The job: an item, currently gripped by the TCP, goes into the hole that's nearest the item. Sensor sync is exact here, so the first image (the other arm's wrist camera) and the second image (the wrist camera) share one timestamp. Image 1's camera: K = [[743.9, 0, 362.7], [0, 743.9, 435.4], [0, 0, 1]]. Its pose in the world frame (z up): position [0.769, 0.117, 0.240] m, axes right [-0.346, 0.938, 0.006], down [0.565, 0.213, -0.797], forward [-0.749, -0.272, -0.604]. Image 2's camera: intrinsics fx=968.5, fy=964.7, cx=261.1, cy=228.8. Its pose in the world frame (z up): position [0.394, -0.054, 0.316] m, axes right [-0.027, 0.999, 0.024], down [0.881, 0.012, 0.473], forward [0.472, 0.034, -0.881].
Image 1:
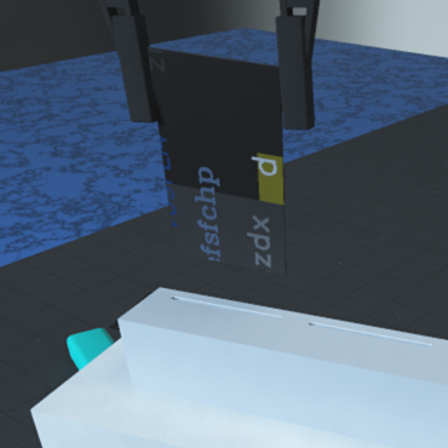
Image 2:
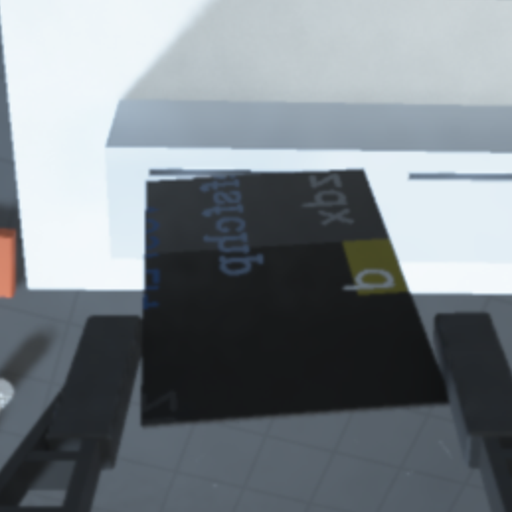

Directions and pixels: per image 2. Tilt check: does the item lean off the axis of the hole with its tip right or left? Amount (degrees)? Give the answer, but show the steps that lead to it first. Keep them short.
Tip at [255, 175]
50 mm back along its center line: [276, 293]
If it were straight, that would be at [260, 280]
The difference has a component of 15.7 px right
At about 4.95 px/mm, that's 15.7 / 4.95 = 3.2 mm
Its back end leans asin(3.2 / 50) = 4° that way, so its tip points left
=> 4 degrees left

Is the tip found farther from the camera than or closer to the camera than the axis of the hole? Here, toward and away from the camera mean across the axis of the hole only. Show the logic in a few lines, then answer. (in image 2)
Image 2: tip at [255, 175], hole at [253, 173]
Image 1: tip at [230, 263], hole at [225, 307]
Let g be the gap along the axis, d the offset away from image 2's camera, and s the offset to the right in image 2
s ≈ 0.6 mm
In image 2 it looks 0.4 mm out along the axis: 0.42 g + 0.91 d = 0.4
In image 1 it looks 19.1 mm out along the axis: 0.89 g - 0.4 d - 0.21 s = 19.1
Solving: g = 18.1 mm, d = -7.9 mm
=> Closer

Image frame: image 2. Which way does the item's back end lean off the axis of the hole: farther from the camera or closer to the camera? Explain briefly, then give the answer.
Tip at [255, 175]
50 mm back along its center line: [276, 293]
If it were straight, that would be at [260, 280]
The difference has a component of 14.8 px farther from the camera
At about 4.2 px/mm, that's 14.8 / 4.2 = 3.5 mm
Its back end leans asin(3.5 / 50) = 4° that way, so its tip points closer to the camera
=> Farther

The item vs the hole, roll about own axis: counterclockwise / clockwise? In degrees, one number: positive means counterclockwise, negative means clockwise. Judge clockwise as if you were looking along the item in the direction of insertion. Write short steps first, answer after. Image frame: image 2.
Across its tip, its midline runs from [151, 181] to [358, 169]
Matched to the hole, that would run from [151, 177] to [357, 173]
So it's rolled about 3° counterclockwise
=> +3
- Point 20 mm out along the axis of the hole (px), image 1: [220, 266]
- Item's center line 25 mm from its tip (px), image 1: [225, 211]
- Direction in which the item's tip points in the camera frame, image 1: [-0.05, 0.74, 0.67]
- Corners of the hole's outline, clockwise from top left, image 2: [151, 169], [354, 171], [354, 178], [151, 175]
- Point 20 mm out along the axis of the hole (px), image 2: [254, 207]
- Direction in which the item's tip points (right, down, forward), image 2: [-0.09, -0.53, 0.84]
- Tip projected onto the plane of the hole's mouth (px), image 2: [254, 146]
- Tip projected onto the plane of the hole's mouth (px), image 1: [234, 300]

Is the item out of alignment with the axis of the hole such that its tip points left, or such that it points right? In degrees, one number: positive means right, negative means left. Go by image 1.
-1
